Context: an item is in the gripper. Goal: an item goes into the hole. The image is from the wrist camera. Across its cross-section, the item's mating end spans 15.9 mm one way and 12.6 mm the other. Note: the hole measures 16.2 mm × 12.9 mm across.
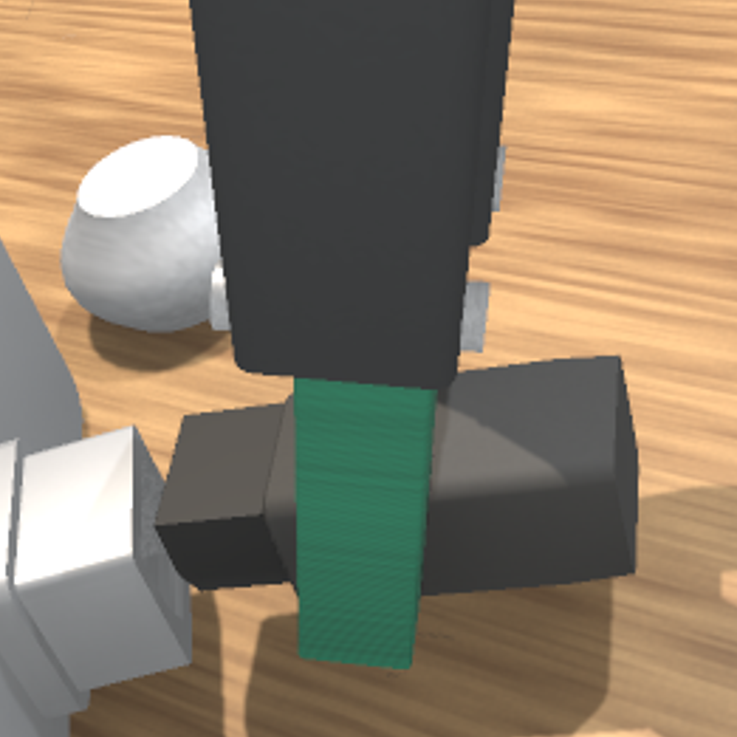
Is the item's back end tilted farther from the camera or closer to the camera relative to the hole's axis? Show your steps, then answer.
If it were straight, the item would be seen about 77° from end-on
It's seen about 69° from end-on
Its back end leans 77 - 69 = 8° closer to the camera, so its tip points farther from the camera
So: closer
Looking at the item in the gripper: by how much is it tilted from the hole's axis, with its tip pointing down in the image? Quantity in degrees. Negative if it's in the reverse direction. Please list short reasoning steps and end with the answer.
Tip at (187, 511)
30 mm back along its center line: (470, 481)
If it were straight, that would be at (468, 434)
The difference has a component of 45.6 px down in the image
At about 10.1 px/mm, that's 45.6 / 10.1 = 4.5 mm
Its back end leans asin(4.5 / 30) = 9° that way, so its tip points up in the image
So: -9
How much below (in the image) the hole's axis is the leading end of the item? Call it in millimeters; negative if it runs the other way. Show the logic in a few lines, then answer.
Tip at (187, 511), hole at (162, 543)
Gap along the axis ≈ 4.1 mm
Pushed straight in, it lands at (150, 522)
Its miss has a component of 24.1 px up in the image
Scale that way ≈ 9.49 px/mm
Offset = 24.1 / 9.49 = 2.5 mm
So: -2.5
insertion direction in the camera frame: [-0.95, 0.24, 0.22]
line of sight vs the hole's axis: 76°
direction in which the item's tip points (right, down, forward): [-0.94, 0.06, 0.34]
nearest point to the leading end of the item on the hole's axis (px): (199, 533)
